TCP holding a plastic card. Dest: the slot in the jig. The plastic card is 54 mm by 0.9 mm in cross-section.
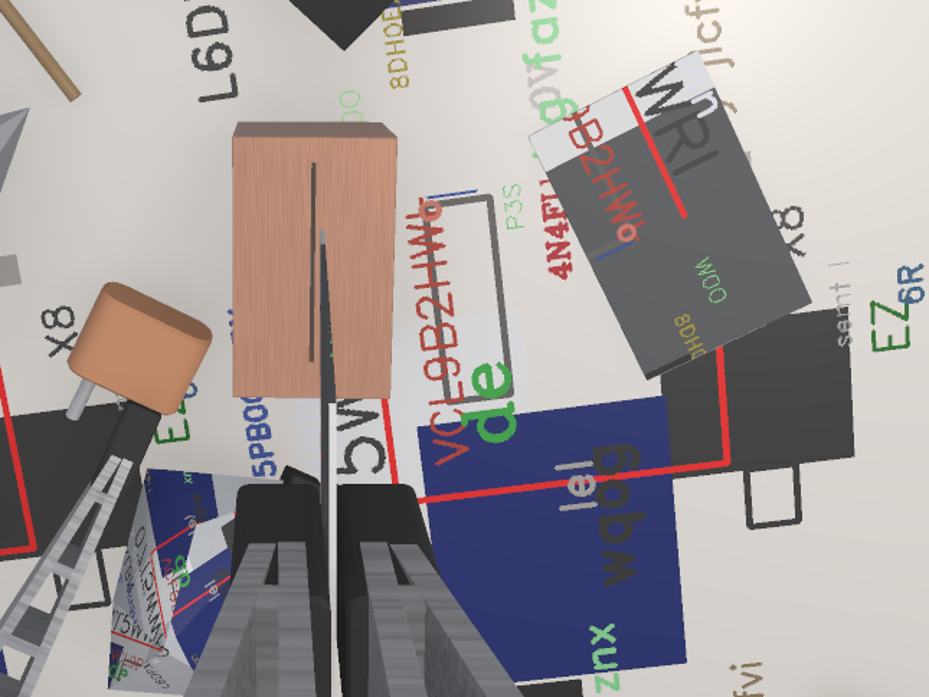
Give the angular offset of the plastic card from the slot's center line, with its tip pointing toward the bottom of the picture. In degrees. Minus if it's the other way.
-1
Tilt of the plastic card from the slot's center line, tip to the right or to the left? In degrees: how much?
2 degrees right
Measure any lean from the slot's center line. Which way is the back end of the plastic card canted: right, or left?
It's canted left.
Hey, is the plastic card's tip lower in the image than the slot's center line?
yes
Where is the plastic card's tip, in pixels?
(322, 364)
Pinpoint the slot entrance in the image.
(312, 263)
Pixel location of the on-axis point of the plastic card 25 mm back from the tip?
(324, 415)
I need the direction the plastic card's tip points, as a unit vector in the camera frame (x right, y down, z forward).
[0.07, -0.19, 0.98]
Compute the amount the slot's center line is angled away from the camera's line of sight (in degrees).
14
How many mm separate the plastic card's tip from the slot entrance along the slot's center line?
Unclear from nearly end-on: roughly 53 to 80 mm. A side view would settle it.
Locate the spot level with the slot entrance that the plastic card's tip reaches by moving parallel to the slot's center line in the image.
(310, 275)
